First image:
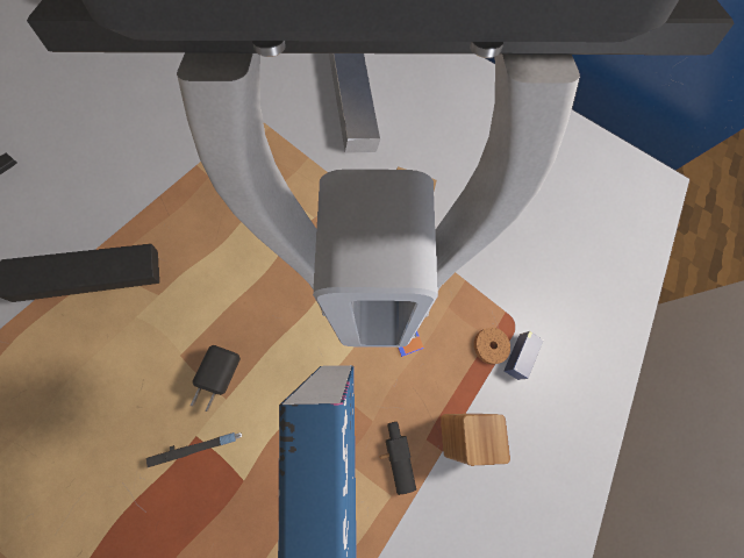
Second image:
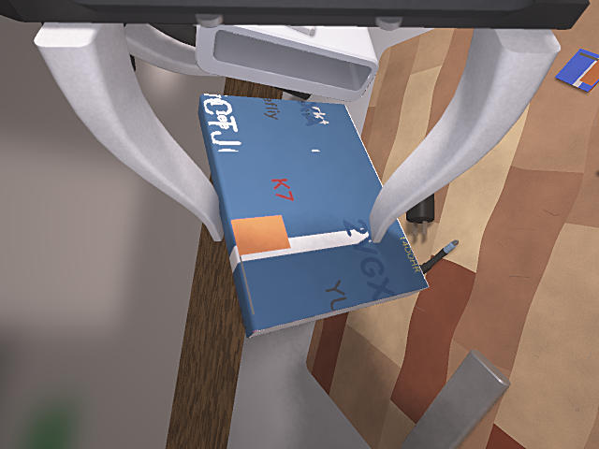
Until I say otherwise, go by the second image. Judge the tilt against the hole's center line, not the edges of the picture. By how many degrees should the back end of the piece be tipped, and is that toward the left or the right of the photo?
10°, toward the left.

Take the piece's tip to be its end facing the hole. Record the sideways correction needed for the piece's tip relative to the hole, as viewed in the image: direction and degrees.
Right, 10°

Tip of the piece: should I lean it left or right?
Right.

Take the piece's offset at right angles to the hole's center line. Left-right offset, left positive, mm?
14.6 mm

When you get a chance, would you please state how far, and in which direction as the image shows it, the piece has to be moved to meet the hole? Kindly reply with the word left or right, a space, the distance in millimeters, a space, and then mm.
right 14.6 mm

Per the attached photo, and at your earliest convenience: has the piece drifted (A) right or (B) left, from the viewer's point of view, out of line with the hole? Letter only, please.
B

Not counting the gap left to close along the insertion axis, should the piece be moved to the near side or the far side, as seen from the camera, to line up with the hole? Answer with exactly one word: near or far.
near

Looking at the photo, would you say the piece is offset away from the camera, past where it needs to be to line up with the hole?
Yes

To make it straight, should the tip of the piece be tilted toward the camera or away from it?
The tip should be tilted 3° away from the camera.

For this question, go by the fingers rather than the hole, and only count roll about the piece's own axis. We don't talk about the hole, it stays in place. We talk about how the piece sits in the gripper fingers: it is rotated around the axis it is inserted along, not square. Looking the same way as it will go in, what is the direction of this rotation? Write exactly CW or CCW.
CW
